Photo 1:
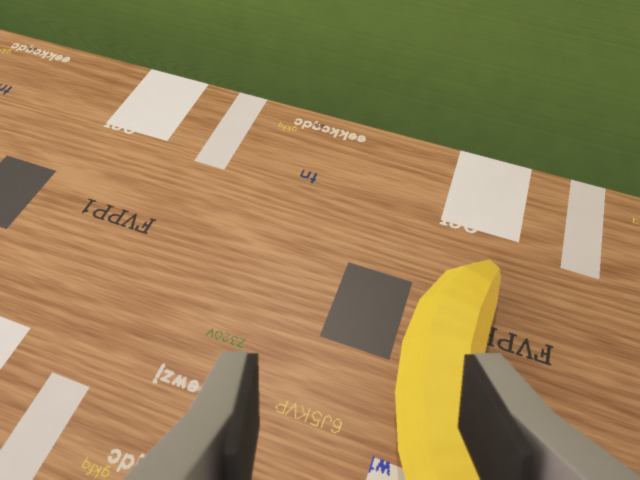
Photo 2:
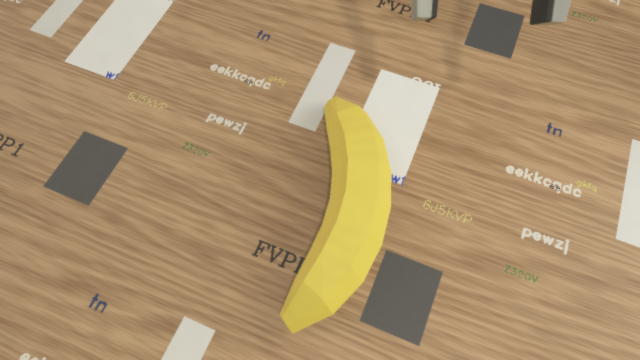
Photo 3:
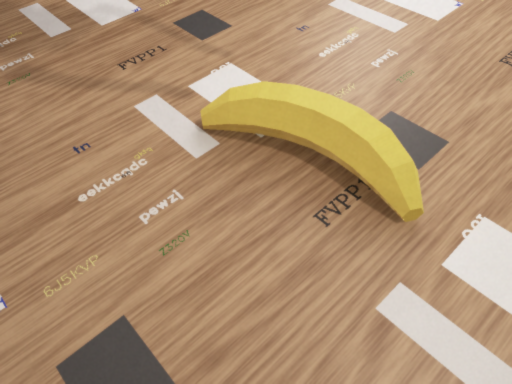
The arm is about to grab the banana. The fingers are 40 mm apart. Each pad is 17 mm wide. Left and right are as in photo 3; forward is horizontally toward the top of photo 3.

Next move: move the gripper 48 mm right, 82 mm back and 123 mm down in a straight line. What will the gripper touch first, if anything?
The banana
